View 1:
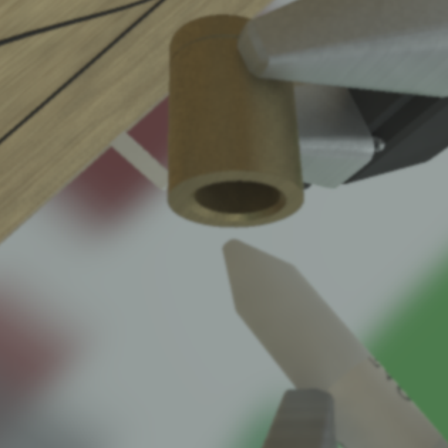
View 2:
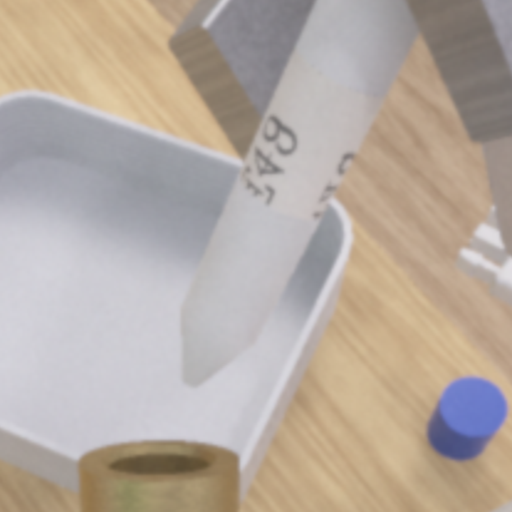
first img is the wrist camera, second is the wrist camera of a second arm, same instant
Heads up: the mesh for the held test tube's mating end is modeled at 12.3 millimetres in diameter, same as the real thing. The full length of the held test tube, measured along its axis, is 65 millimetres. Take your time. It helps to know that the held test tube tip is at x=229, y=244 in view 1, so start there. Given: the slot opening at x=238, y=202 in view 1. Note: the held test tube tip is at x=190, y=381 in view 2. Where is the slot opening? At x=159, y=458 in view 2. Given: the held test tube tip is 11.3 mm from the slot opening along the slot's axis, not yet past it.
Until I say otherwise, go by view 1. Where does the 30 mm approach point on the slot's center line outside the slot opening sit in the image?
x=245, y=355
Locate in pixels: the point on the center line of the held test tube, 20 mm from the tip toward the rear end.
x=298, y=328
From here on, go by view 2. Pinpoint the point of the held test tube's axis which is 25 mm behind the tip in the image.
x=259, y=239
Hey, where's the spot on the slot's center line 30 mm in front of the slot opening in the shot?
x=156, y=255
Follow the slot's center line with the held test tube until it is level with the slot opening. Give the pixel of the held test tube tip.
x=190, y=451
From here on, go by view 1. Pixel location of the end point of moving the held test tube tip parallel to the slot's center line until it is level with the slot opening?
x=227, y=187
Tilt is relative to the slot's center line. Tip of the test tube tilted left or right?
Left
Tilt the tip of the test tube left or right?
Right
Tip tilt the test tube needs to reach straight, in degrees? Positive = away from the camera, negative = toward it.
-12°
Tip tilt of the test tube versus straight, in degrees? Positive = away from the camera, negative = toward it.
+12°
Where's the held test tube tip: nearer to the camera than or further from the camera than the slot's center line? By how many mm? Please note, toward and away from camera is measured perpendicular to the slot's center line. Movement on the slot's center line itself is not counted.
6 mm nearer
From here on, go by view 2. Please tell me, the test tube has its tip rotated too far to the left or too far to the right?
Too far to the left.
